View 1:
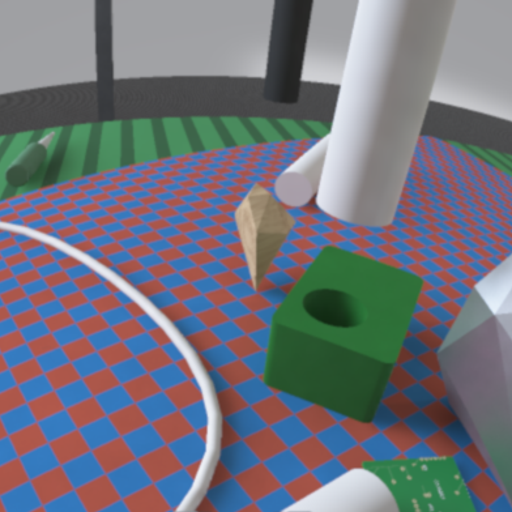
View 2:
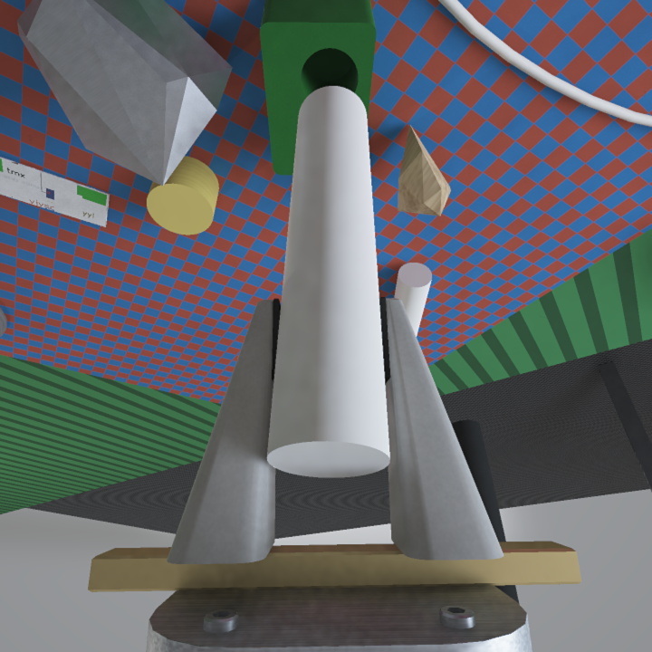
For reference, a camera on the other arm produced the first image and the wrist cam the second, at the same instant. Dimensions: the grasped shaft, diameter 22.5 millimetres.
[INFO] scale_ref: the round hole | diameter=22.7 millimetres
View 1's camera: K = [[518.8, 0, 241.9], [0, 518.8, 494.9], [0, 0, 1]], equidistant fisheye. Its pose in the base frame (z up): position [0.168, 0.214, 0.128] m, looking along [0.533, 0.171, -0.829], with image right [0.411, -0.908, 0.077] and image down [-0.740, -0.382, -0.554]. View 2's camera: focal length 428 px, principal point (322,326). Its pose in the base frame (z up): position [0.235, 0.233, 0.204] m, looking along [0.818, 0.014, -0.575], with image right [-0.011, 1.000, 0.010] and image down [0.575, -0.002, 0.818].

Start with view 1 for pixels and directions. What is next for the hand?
Move the grasped shaft 1 mm right and 6 mm farther from the camera. Then slide it straight in.
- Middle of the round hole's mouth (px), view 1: (335,307)
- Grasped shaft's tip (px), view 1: (354,208)
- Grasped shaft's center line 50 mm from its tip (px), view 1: (396,45)
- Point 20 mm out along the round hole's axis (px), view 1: (347,257)
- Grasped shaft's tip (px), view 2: (332,120)
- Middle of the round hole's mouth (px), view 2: (329,79)
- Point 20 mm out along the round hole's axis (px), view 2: (330,106)
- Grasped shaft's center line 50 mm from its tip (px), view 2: (331,227)
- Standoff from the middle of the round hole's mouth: 40 mm
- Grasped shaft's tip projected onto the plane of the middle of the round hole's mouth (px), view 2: (330,64)
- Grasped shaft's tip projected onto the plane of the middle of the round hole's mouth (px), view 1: (330,315)
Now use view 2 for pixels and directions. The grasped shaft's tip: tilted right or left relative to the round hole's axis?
Right
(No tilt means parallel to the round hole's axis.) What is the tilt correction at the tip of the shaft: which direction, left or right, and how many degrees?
Left, 2°
